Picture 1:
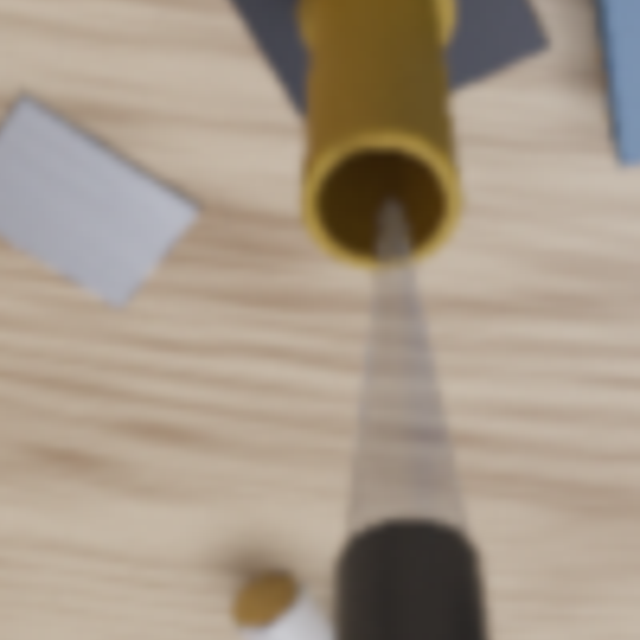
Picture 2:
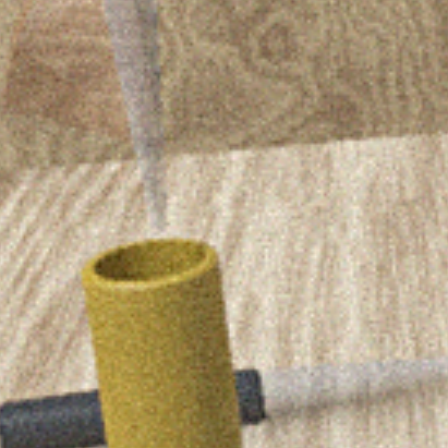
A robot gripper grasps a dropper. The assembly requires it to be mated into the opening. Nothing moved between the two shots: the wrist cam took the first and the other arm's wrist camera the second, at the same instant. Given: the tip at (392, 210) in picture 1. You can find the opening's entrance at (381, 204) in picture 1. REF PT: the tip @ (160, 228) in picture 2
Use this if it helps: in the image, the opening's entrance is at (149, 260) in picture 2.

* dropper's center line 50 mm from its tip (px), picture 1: (408, 576)
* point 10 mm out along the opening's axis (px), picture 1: (382, 258)
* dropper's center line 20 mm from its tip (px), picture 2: (137, 60)
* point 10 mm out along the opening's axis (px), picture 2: (138, 179)
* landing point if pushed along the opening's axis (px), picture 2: (164, 261)
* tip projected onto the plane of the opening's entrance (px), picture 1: (391, 189)
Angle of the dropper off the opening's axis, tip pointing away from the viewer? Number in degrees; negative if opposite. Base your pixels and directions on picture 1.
0
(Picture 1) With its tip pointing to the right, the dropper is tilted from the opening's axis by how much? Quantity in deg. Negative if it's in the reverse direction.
0
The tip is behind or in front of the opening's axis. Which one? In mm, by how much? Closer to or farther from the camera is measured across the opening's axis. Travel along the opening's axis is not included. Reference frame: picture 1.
in front, 2 mm
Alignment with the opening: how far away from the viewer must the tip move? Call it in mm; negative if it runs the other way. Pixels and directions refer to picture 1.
2
